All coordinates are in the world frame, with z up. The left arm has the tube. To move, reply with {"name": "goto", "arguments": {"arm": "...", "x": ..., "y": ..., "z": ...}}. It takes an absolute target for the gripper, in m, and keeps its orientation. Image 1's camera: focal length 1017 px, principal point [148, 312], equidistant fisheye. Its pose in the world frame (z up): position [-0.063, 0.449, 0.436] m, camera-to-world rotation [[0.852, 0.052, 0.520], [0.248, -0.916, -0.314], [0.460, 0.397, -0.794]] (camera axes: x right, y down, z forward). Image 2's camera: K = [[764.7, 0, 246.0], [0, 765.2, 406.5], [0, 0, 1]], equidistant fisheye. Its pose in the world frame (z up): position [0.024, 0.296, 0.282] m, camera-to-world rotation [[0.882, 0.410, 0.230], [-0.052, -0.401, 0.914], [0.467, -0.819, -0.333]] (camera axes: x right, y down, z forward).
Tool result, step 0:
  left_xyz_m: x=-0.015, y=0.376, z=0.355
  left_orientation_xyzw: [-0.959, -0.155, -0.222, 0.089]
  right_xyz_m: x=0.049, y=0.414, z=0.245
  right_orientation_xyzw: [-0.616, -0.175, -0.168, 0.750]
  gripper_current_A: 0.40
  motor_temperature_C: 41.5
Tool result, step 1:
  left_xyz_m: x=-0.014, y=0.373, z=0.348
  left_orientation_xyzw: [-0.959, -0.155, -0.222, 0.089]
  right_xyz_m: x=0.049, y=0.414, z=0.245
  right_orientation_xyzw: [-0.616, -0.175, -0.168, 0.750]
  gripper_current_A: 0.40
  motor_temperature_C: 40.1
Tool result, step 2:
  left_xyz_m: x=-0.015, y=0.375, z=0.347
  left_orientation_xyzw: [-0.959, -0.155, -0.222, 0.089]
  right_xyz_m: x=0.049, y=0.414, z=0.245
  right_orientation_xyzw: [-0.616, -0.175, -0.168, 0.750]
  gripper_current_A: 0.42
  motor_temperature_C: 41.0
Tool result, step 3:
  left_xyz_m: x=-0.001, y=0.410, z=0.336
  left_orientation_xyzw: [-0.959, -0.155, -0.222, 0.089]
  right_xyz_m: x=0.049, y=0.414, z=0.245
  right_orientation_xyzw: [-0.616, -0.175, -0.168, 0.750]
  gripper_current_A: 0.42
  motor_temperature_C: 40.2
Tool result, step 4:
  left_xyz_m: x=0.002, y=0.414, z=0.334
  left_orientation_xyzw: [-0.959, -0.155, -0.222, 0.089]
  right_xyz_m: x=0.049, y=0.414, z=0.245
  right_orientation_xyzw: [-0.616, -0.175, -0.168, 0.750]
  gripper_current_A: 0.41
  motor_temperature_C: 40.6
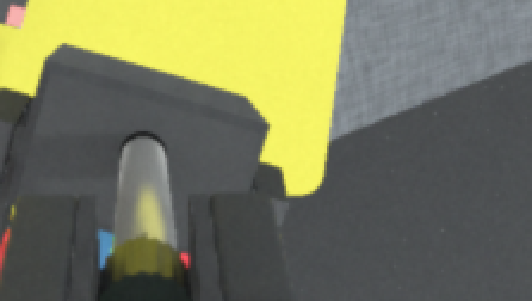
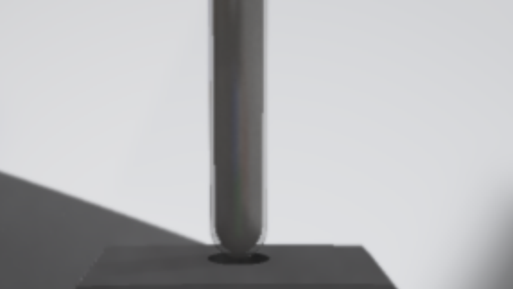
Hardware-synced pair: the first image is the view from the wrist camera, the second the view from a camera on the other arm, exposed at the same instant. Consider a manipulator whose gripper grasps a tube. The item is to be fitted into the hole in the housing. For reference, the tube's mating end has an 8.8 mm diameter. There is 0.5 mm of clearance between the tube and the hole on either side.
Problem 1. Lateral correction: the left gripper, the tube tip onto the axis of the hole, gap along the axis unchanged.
{"name": "goto", "arguments": {"arm": "left", "x": 0.002, "y": 0.414, "z": 0.334}}
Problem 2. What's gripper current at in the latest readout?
0.41 A
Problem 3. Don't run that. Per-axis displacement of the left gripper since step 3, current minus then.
x=0.003, y=0.004, z=-0.002
